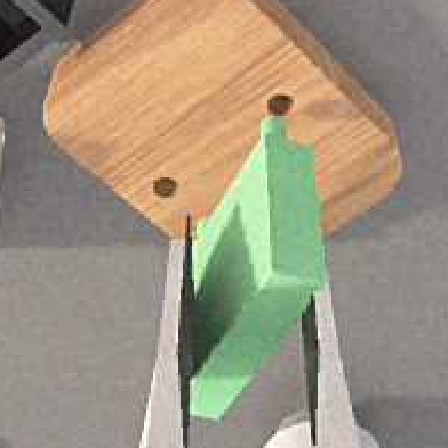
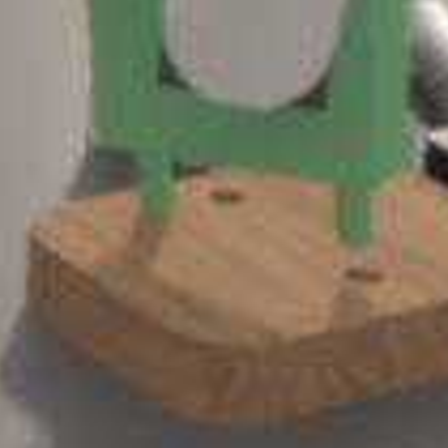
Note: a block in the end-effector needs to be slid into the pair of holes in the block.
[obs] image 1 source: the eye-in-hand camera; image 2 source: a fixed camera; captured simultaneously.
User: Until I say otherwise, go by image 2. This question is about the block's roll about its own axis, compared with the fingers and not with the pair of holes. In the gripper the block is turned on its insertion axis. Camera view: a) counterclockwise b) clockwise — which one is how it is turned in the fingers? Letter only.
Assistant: b
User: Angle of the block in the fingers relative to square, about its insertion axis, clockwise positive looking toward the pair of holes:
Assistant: +25°
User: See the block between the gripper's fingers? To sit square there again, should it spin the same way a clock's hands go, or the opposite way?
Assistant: It should spin the opposite way to a clock's hands, by 25°.
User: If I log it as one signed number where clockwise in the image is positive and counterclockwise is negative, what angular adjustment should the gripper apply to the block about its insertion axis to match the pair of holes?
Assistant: 24°
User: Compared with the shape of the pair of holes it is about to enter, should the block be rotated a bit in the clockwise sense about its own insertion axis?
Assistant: Yes
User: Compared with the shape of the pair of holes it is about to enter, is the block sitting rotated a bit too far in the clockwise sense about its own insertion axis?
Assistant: No
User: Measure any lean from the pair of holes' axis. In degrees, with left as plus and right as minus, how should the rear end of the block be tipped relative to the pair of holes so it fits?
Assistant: -7°
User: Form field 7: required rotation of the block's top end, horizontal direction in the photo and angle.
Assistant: Right, 7°
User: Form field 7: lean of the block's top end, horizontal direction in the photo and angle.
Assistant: Left, 7°
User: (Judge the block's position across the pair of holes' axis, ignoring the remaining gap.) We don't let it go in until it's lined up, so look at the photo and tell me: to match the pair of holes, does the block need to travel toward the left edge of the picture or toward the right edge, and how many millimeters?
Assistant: Toward the right edge, 6 mm
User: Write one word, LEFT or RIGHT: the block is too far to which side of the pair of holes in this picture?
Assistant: LEFT
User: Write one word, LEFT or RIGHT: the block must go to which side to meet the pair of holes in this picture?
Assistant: RIGHT
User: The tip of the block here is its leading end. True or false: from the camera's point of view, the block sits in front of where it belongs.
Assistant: True
